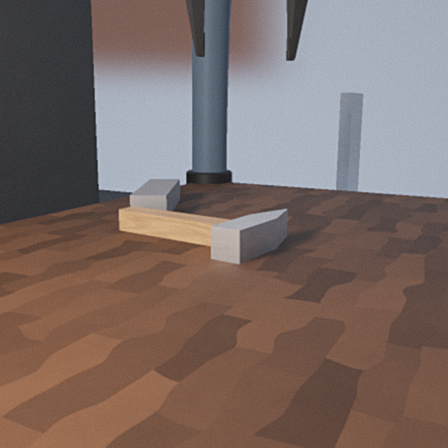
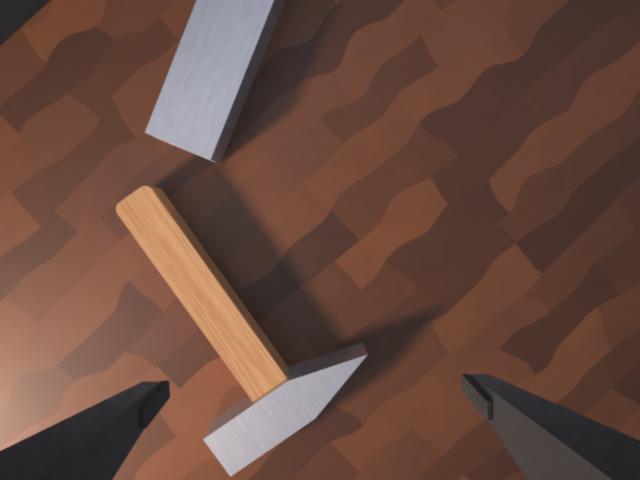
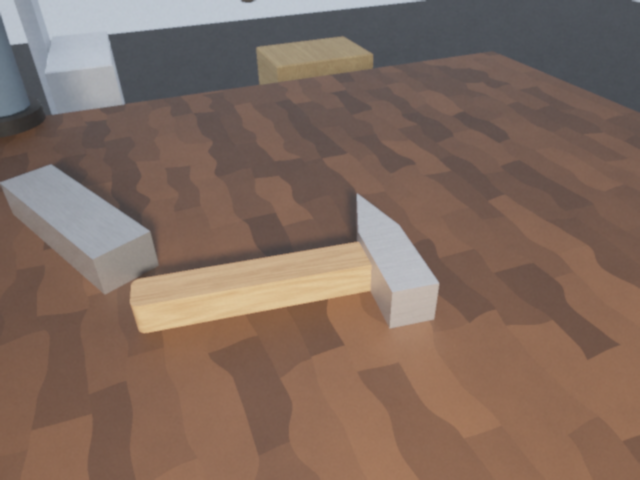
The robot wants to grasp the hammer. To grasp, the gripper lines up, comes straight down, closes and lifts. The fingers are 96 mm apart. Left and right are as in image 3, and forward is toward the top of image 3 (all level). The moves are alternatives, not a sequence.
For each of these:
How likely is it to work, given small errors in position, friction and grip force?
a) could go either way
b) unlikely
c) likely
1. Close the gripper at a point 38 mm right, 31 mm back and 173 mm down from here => b
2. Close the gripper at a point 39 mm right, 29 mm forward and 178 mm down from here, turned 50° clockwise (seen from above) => b
